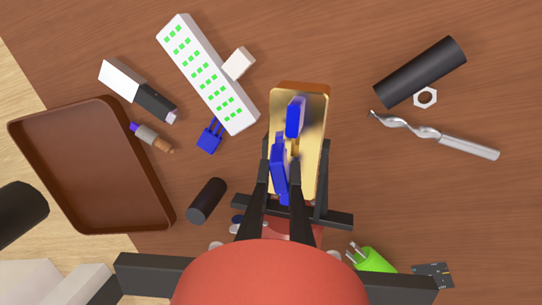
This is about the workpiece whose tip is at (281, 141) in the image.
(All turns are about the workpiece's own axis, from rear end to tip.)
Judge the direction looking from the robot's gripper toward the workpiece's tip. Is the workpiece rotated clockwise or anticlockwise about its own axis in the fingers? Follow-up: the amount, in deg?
13° anticlockwise
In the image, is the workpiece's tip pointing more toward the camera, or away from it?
Away
